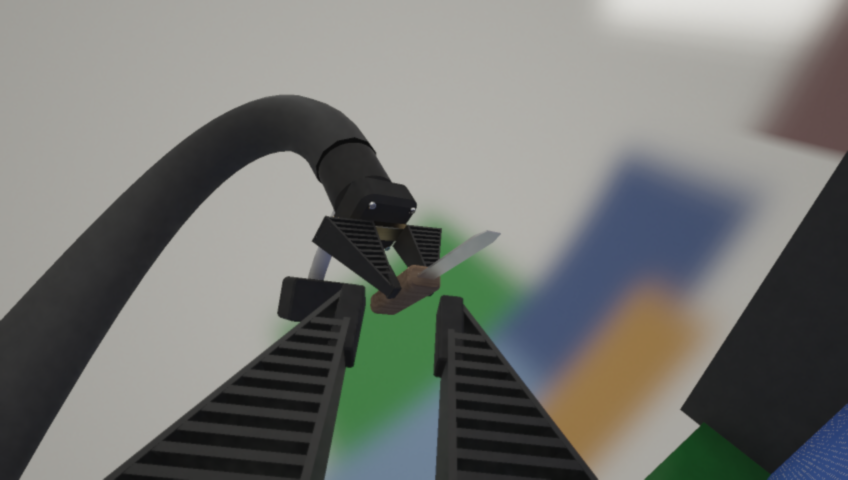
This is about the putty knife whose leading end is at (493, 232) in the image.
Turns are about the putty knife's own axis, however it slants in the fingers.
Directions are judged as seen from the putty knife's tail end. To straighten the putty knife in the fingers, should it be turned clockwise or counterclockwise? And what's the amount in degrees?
12° clockwise
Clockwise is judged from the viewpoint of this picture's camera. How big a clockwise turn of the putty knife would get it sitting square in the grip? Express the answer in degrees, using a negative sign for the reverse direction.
-12
